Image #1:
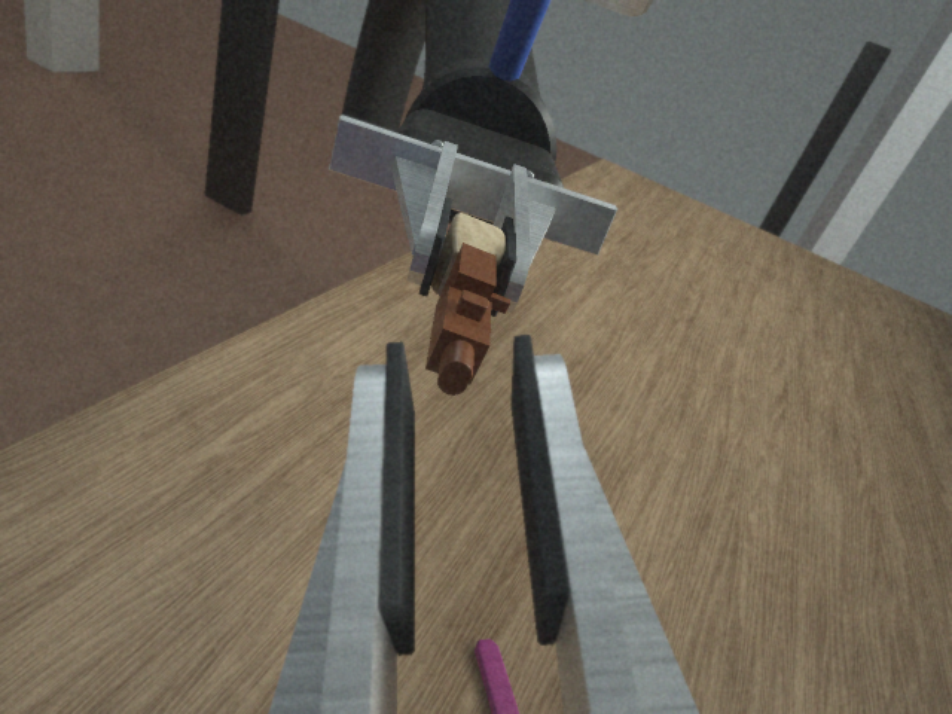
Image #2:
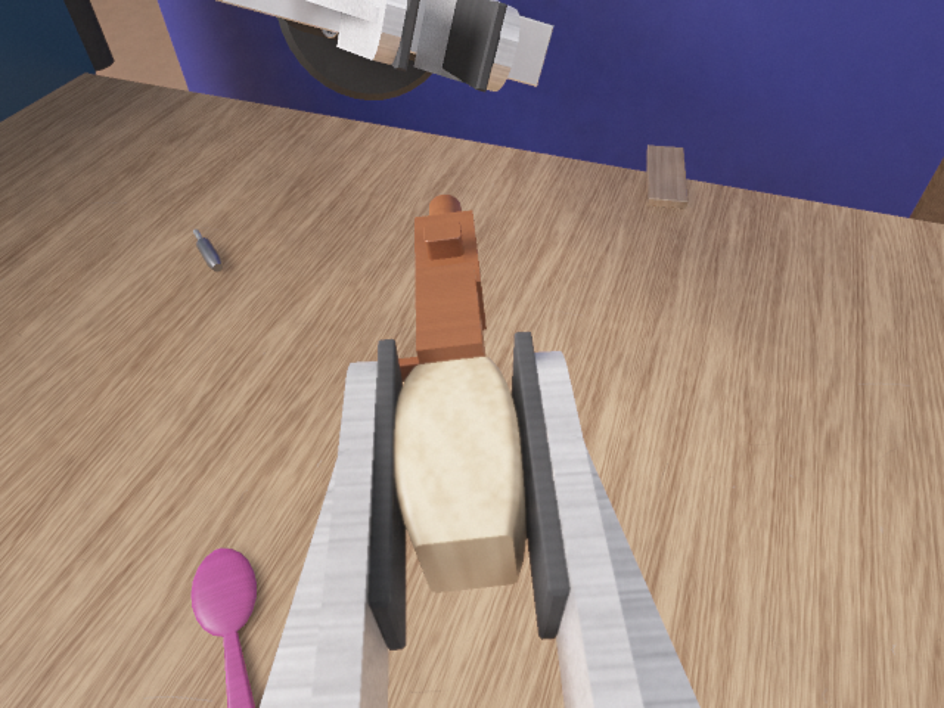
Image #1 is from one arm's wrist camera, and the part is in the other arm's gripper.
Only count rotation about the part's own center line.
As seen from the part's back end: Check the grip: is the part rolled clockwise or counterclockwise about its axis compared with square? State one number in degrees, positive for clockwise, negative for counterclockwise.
-4.9
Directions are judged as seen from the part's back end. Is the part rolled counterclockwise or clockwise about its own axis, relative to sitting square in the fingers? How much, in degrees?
4.9° counterclockwise
